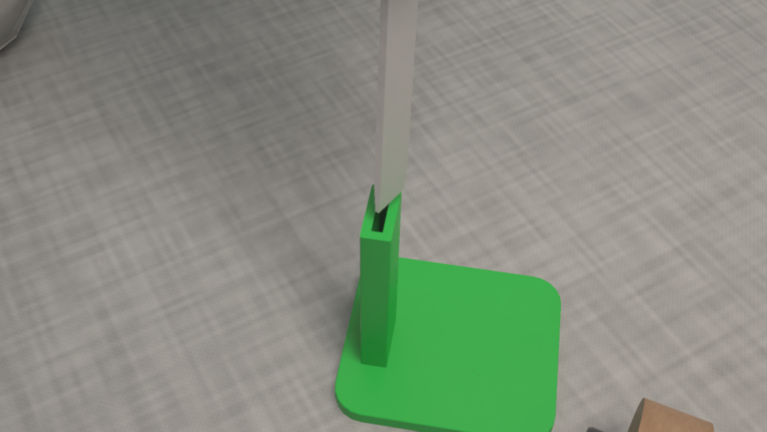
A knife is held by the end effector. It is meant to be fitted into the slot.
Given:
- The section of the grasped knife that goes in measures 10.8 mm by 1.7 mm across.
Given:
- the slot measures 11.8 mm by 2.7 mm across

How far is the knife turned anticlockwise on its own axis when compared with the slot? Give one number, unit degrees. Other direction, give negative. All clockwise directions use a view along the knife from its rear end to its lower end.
-24

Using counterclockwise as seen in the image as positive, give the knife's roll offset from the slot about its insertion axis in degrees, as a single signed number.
-24

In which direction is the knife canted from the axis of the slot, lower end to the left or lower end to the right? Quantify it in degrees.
Left, 1 degree

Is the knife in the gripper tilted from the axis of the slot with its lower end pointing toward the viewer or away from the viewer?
Toward

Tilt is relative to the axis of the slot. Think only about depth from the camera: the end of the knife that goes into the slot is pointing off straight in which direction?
Toward the camera

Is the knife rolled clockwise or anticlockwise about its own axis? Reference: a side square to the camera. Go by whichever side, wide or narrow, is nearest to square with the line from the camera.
Clockwise

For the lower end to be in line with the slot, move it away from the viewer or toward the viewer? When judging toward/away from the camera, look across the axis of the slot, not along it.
Toward

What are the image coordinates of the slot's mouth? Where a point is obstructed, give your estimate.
(381, 212)

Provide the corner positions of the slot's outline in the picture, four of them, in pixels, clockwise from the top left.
(379, 192), (391, 193), (382, 232), (370, 231)

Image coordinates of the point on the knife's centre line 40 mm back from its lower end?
(397, 42)

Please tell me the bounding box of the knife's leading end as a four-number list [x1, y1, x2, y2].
[375, 188, 403, 213]

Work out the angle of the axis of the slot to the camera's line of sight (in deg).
41 degrees

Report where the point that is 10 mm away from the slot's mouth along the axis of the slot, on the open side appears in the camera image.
(381, 182)

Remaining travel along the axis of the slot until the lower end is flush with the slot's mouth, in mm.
3.2 mm

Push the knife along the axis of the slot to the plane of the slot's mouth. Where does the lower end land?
(389, 209)

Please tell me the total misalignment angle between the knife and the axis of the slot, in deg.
9 degrees
